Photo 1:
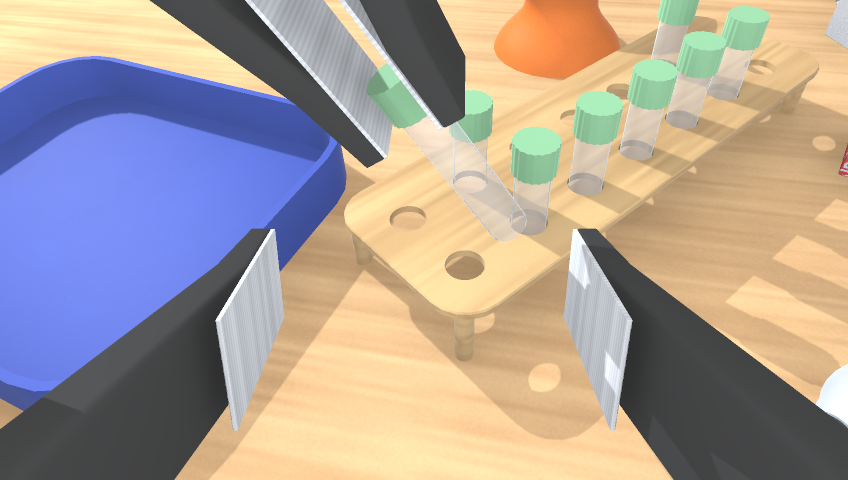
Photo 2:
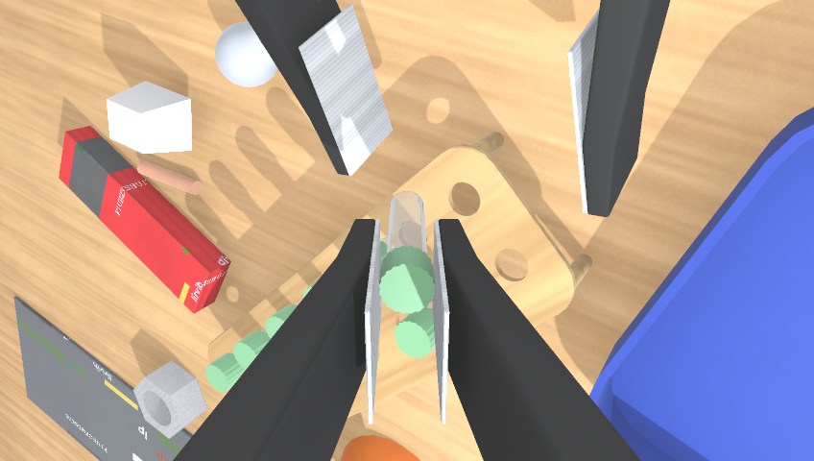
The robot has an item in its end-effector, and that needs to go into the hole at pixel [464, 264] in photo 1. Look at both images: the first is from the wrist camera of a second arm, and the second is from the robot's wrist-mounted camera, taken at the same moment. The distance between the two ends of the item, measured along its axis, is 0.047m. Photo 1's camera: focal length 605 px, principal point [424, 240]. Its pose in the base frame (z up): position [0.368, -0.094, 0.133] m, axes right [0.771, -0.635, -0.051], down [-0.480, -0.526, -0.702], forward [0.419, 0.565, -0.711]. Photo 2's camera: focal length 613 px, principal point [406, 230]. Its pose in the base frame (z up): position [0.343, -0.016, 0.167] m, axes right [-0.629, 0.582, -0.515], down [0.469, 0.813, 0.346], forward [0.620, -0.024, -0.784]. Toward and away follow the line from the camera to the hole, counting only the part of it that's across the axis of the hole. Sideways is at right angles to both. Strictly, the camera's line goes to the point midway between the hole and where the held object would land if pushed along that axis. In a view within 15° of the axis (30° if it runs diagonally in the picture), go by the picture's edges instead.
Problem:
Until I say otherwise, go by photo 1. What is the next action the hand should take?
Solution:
Tilt the item's rear end 31 degrees right, pivoting on its tip. Move the item 0.011 m left. Then guide it straight in.
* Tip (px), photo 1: [510, 227]
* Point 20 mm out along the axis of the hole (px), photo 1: [464, 205]
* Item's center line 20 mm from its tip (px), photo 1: [465, 169]
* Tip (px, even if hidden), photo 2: [407, 205]
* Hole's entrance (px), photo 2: [464, 199]
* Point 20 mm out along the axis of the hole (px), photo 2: [429, 223]
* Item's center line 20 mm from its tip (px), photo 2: [407, 235]
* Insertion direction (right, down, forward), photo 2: [0.52, -0.35, 0.78]
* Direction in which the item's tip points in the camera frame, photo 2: [0.00, -0.40, 0.92]
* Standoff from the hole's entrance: 0.014 m
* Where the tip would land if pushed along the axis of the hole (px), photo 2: [431, 190]
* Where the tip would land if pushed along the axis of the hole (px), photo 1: [507, 266]
